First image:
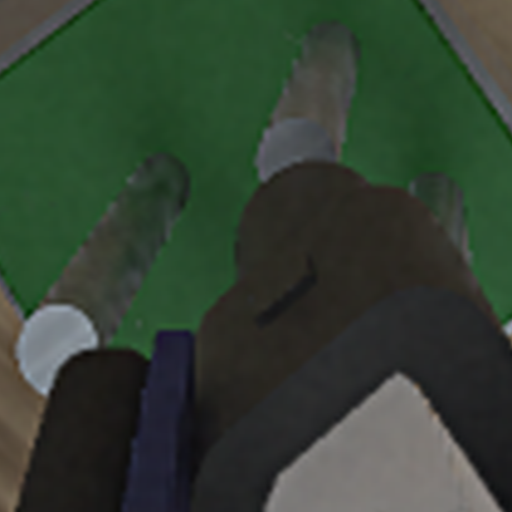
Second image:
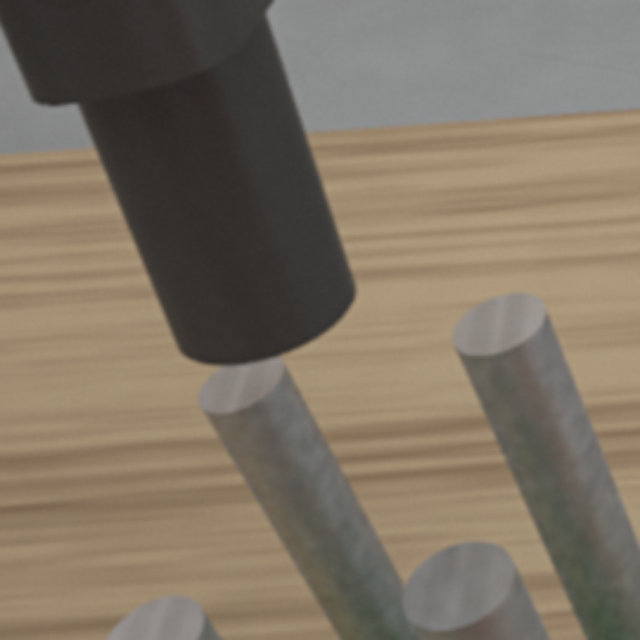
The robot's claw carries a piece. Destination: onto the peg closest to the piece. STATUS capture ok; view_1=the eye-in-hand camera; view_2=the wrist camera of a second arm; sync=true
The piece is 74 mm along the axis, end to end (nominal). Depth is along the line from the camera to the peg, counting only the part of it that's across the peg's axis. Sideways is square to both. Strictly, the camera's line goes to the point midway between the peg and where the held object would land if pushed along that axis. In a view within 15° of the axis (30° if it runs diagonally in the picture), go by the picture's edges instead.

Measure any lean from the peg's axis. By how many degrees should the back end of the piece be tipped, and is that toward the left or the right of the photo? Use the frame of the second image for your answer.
7°, toward the left.
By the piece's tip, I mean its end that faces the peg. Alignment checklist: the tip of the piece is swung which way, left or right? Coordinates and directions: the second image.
left
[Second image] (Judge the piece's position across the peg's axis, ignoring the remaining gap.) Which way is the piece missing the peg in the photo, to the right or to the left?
It's missing it to the right.
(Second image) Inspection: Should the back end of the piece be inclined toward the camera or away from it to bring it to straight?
The back end should be inclined 3° toward the camera.
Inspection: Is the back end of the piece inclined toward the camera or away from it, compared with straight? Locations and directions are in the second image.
The back end is inclined 3° away from the camera.
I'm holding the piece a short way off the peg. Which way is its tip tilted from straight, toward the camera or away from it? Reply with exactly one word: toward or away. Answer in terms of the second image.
toward
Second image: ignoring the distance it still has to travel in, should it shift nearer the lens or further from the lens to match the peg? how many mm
further from the lens, 3.8 mm
